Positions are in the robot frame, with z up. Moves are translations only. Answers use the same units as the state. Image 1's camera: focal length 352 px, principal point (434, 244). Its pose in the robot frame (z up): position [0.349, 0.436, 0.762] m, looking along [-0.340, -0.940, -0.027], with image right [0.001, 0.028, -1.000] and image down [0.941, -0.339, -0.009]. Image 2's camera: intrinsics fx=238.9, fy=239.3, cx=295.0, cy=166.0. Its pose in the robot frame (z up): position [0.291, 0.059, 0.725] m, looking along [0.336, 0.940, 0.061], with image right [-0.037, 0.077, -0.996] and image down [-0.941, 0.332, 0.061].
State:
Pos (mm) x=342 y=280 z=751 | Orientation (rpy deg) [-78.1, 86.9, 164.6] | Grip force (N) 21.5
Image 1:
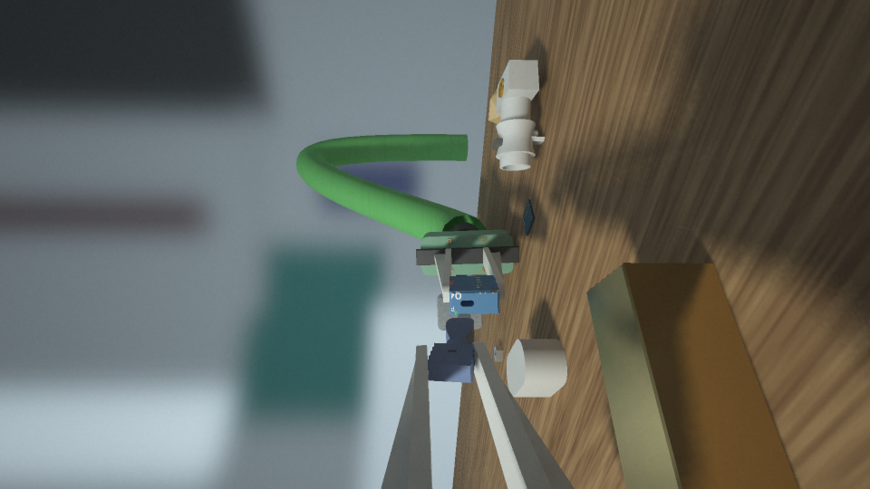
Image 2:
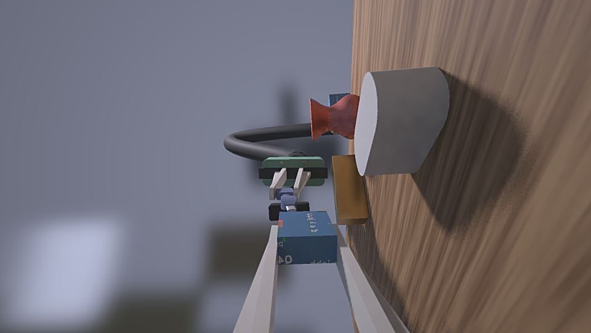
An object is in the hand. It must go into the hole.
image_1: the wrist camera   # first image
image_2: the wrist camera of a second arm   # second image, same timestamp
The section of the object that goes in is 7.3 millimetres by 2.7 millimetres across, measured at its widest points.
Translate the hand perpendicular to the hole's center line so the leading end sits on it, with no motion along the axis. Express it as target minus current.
x=1 y=0 z=-3
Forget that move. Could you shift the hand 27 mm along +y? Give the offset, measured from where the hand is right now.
x=0 y=27 z=0
